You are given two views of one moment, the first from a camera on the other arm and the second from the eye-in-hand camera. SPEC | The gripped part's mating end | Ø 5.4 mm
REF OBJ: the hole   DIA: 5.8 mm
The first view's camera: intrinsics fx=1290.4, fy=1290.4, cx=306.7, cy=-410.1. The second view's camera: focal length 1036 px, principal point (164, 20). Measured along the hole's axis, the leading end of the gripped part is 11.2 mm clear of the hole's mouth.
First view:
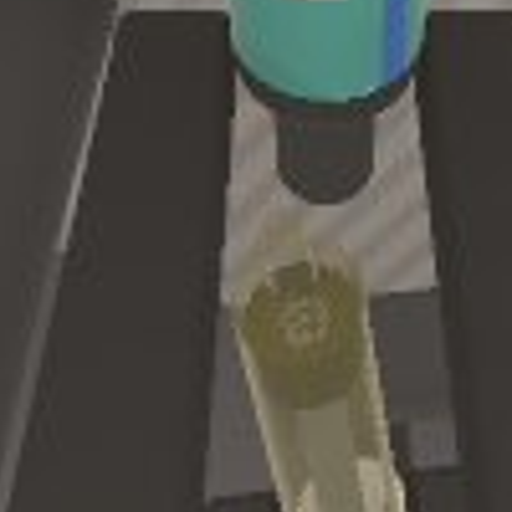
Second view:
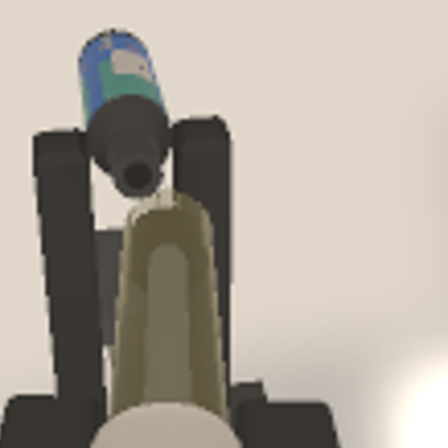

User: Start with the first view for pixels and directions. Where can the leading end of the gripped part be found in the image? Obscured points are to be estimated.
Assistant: (282, 226)
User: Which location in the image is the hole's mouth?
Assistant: (324, 161)
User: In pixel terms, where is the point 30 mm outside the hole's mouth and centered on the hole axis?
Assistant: (323, 334)
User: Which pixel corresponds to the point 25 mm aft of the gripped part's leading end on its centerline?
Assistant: (309, 353)
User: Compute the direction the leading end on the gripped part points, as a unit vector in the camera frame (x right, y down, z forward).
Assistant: [-0.12, -0.85, -0.51]
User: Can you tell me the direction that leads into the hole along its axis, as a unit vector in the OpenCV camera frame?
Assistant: [0.00, -0.87, -0.49]
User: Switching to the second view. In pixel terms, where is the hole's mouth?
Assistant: (137, 175)
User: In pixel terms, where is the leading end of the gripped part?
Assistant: (167, 197)
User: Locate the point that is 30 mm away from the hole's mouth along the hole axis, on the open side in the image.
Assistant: (154, 253)
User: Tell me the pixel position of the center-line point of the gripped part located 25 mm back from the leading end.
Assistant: (167, 264)
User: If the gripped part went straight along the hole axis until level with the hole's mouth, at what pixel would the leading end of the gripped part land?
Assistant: (160, 171)
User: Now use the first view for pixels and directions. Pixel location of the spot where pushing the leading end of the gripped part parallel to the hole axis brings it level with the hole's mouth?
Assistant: (280, 157)
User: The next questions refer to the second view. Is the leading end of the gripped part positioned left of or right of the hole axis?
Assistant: Right
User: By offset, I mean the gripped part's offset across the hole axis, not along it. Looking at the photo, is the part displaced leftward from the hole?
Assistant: No
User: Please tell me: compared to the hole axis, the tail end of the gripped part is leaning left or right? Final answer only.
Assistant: Left
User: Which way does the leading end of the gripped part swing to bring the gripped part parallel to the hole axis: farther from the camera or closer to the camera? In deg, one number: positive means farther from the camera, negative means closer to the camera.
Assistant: -3.1
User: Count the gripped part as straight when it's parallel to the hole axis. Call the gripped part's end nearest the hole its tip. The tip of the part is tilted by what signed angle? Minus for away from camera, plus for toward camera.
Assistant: -3.1°
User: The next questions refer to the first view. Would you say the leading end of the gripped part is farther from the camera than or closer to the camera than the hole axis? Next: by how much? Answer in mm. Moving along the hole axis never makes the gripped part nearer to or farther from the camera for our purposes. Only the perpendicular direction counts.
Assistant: 0.4 mm farther
